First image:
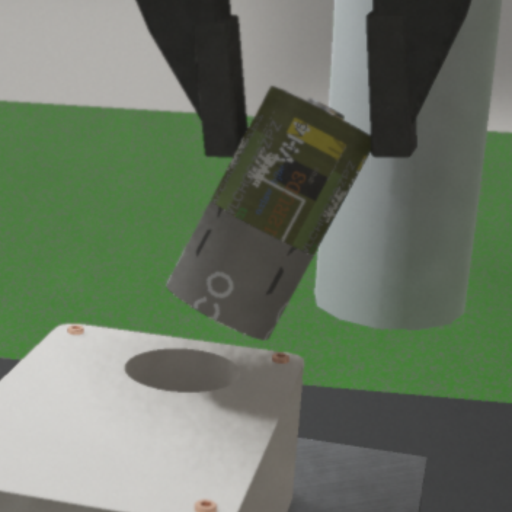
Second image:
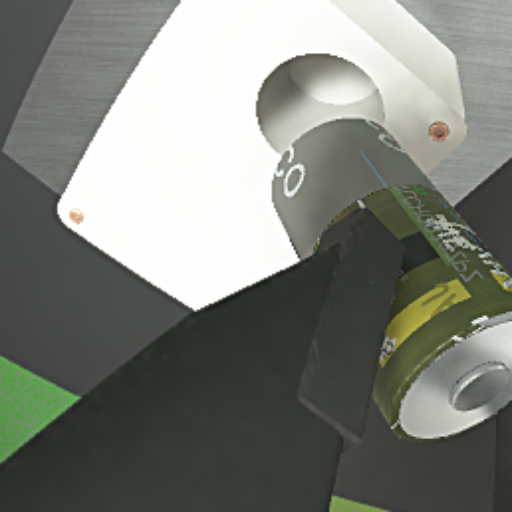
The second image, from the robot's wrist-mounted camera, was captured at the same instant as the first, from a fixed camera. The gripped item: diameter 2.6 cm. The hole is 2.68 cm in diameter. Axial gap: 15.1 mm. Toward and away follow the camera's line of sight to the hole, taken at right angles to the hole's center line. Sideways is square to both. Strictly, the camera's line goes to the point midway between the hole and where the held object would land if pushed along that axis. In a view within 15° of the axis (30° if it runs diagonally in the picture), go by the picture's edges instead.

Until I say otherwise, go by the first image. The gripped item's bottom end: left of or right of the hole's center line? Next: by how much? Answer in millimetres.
7.1 mm right
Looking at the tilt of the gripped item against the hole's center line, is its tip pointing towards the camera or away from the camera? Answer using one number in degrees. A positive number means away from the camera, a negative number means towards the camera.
-10
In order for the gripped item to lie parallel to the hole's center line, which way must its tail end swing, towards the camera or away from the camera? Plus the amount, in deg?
10° towards
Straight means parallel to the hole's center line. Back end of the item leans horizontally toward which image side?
Right
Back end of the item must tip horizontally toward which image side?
Left
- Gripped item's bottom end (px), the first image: x=216, y=313
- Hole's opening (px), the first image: x=182, y=369
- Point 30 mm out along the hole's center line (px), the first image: x=188, y=244
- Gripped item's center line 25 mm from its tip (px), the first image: x=269, y=214
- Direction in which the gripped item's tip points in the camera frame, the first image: [-0.46, 0.87, 0.16]
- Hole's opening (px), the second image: x=319, y=114
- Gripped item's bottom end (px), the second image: x=337, y=178
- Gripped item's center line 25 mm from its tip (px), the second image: x=394, y=265
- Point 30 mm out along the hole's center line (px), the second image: x=295, y=200
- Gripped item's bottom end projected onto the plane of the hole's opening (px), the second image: x=344, y=138
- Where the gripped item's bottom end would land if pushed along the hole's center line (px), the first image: x=212, y=375
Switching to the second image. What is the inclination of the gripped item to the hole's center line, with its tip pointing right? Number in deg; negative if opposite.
-26
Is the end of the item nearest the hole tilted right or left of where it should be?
left
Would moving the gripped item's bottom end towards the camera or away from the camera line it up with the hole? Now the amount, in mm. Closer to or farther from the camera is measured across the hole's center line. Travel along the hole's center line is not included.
4.1 mm towards
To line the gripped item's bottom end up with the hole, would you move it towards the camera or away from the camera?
Towards
